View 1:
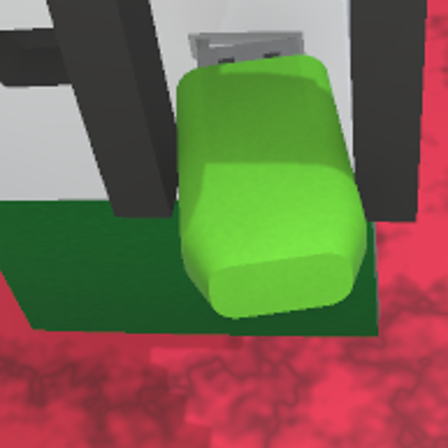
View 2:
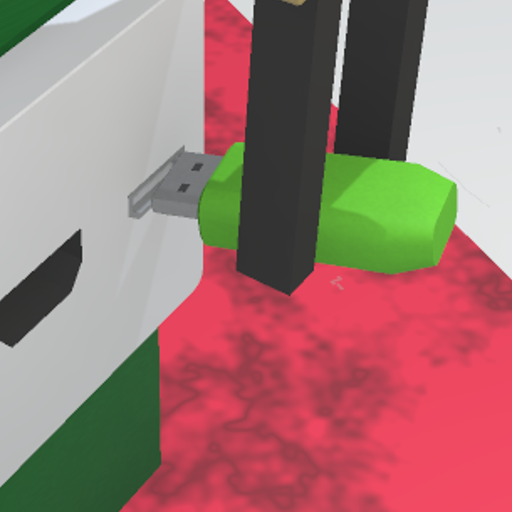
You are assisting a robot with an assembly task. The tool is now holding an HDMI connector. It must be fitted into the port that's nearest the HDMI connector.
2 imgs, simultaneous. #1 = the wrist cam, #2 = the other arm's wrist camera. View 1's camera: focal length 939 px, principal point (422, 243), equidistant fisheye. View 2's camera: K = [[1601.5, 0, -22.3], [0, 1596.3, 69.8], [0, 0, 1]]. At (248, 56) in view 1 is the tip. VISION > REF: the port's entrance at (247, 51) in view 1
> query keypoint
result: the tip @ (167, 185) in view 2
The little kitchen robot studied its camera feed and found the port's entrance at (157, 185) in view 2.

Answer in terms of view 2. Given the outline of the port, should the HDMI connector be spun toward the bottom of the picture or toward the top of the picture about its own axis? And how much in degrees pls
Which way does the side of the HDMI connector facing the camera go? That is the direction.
1 degree down
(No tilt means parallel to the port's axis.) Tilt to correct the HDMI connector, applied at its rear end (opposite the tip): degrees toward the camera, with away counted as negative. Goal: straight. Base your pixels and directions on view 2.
3°
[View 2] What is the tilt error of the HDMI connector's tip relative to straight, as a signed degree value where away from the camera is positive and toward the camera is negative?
-3°
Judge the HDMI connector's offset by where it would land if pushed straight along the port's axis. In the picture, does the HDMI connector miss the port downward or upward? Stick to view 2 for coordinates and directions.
It misses upward in the picture.
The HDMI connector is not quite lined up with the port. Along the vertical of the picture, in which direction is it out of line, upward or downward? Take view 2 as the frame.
Upward
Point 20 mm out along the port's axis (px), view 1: (227, 152)
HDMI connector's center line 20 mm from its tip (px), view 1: (259, 140)
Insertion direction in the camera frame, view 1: [0.00, -0.78, 0.62]
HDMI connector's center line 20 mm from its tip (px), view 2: (284, 201)
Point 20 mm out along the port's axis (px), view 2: (262, 230)
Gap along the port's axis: 1.8 mm
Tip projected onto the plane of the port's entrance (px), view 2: (158, 181)
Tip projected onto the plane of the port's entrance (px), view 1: (250, 47)
